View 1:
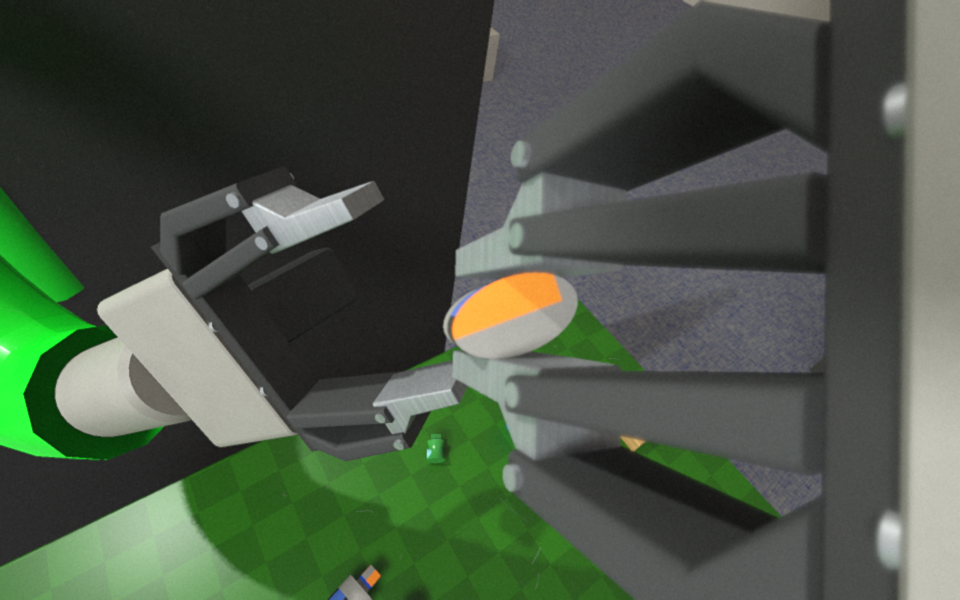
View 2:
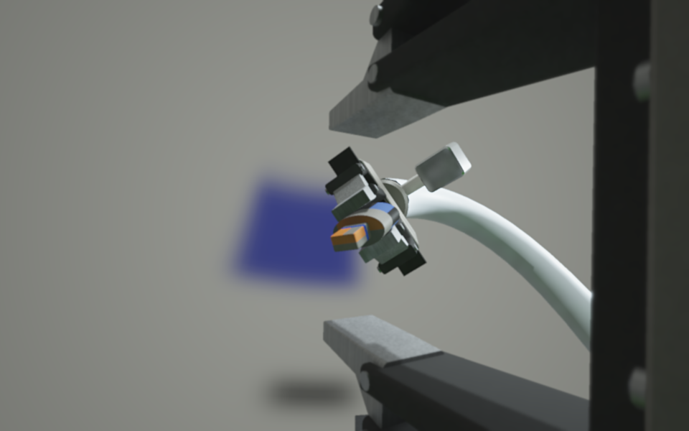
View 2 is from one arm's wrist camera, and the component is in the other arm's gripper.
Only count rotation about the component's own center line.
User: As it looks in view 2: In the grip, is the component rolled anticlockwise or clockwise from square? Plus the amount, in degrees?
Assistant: clockwise, 21.0°
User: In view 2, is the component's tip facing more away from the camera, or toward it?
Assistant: toward
